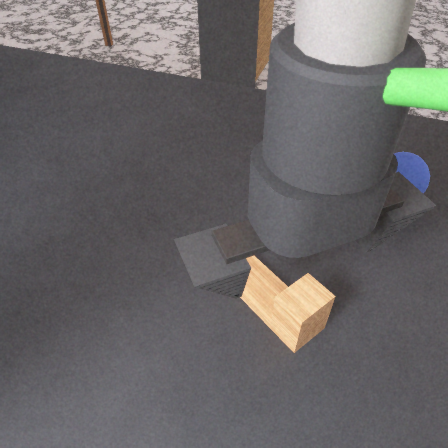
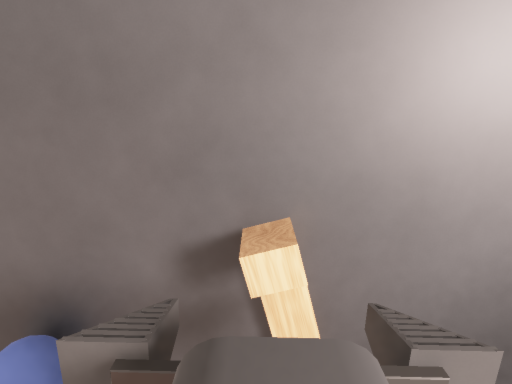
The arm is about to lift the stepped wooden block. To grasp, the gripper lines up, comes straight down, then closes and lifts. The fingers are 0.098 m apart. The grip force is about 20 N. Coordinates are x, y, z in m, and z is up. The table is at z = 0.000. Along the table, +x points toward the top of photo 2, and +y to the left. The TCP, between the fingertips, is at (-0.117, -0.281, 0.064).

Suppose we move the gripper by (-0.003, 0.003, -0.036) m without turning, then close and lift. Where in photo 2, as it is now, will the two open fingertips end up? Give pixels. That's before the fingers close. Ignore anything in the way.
(188, 280) and (342, 284)

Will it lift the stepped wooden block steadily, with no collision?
Yes
